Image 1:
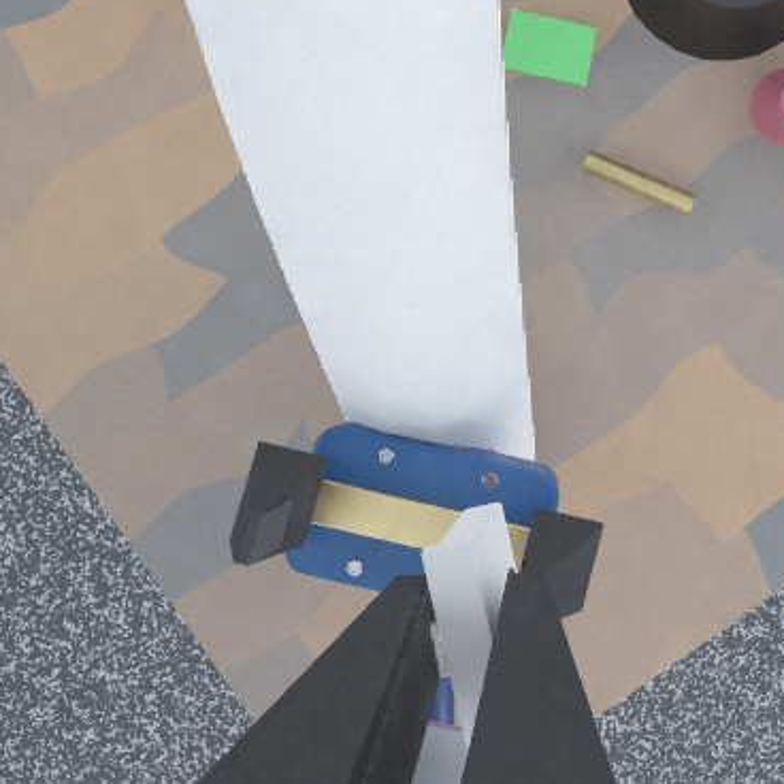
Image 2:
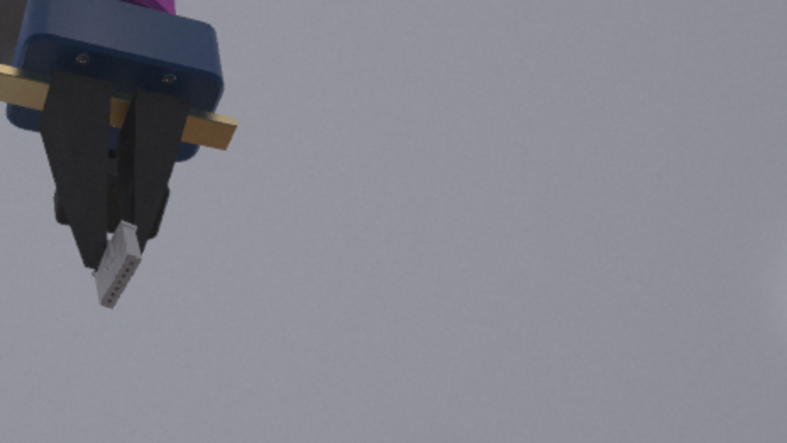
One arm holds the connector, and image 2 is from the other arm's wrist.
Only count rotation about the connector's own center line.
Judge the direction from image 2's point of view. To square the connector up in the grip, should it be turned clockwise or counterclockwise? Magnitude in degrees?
12° counterclockwise

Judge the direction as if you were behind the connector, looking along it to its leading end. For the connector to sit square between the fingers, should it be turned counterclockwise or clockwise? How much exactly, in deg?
12° clockwise

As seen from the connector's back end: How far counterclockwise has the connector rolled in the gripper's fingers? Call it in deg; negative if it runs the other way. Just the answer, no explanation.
+12

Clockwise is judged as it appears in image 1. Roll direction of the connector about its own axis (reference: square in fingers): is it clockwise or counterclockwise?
Counterclockwise

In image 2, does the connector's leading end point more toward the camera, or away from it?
Toward
